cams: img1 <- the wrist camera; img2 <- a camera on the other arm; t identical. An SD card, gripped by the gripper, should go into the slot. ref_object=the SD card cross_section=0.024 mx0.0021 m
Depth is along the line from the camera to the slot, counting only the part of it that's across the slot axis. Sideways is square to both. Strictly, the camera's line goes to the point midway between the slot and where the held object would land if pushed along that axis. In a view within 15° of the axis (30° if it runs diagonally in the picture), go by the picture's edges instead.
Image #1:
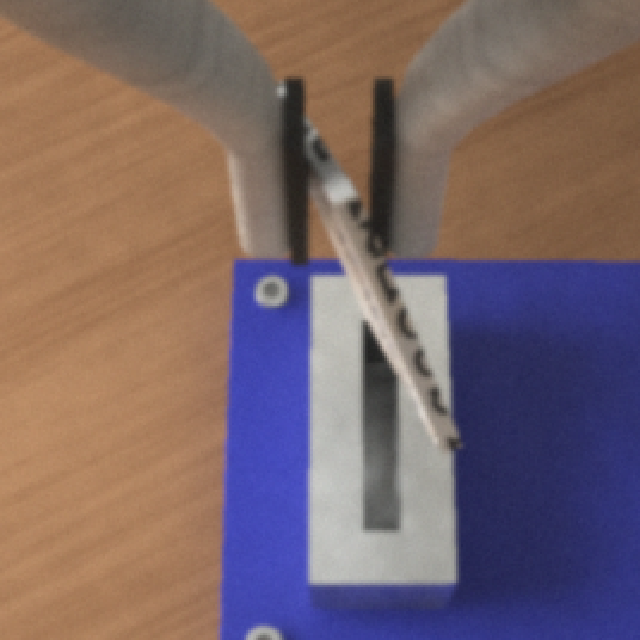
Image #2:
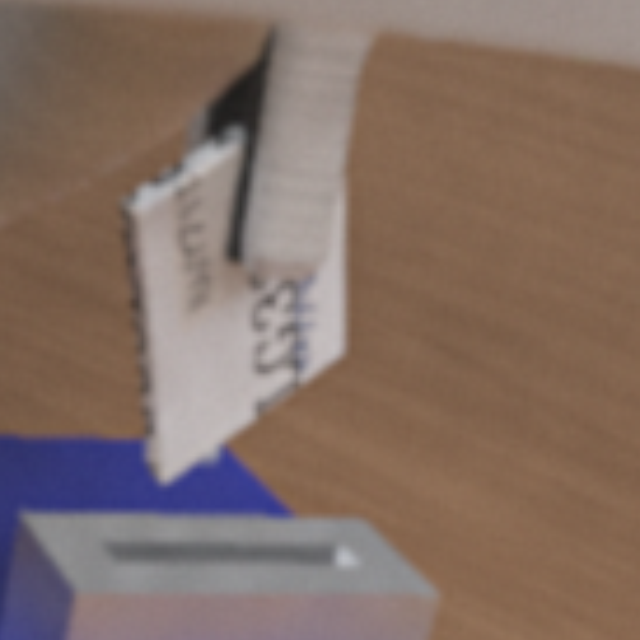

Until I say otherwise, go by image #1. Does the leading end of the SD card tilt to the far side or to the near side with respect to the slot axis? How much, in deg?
20° to the near side
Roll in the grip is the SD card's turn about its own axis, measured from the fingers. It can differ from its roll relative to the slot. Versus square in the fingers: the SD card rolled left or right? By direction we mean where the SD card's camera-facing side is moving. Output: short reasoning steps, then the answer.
Across its leading end, its midline runs from (402, 383) to (420, 375)
Square in the fingers, that would run from (402, 381) to (421, 377)
So it's rolled about 18° right
Answer: Right
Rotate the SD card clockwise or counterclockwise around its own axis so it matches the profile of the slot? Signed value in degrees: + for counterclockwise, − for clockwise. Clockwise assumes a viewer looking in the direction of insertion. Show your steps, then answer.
Across its leading end, its midline runs from (402, 383) to (420, 375)
Matched to the slot, that would run from (402, 381) to (421, 377)
So it's rolled about 22° counterclockwise
Answer: -22
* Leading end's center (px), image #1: (411, 379)
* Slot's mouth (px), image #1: (380, 422)
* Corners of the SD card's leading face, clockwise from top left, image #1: (367, 320), (384, 312), (462, 447), (443, 456)
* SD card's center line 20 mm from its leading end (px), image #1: (350, 236)
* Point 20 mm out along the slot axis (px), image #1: (387, 351)
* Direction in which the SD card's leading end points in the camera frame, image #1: [0.33, 0.69, 0.64]
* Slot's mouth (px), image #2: (232, 553)
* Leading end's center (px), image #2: (249, 411)
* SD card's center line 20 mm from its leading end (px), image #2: (241, 248)
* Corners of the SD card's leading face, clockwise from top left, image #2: (149, 473), (328, 342), (343, 353), (164, 485)
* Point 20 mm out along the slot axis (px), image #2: (274, 353)
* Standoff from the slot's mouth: 13.2 mm
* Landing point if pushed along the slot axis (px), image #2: (222, 539)
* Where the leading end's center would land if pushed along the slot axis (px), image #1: (405, 423)
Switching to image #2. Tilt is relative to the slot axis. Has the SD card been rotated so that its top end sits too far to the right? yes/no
no
